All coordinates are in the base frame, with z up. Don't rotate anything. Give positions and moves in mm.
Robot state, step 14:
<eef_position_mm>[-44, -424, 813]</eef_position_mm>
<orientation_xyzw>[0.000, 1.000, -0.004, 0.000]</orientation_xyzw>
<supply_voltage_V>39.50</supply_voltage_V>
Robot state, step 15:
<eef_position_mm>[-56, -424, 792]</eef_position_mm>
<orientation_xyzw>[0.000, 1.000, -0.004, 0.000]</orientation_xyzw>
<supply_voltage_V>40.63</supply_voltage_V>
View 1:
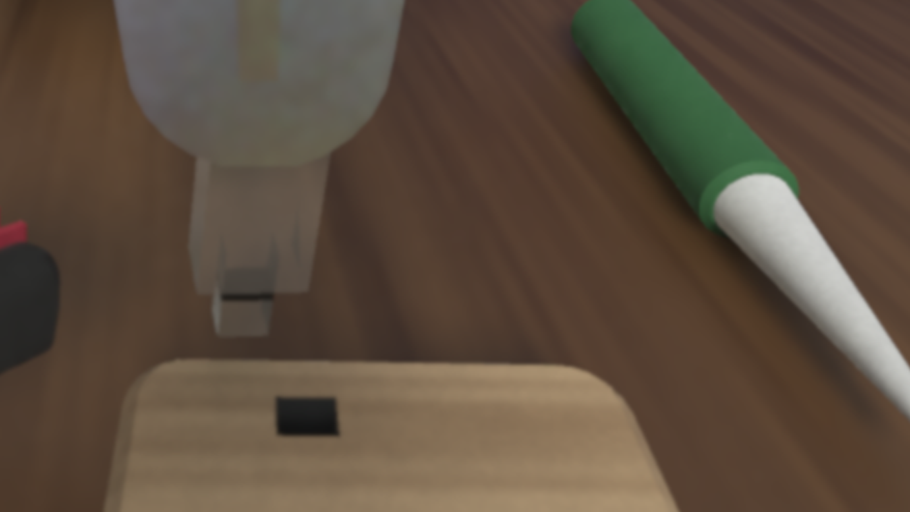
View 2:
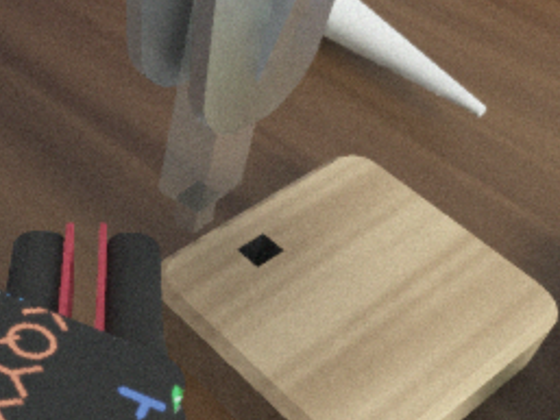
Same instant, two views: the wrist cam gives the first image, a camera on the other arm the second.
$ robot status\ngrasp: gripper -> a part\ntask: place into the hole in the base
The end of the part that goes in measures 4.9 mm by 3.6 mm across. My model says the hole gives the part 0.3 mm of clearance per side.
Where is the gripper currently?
[-56, -424, 792]
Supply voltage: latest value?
40.63 V
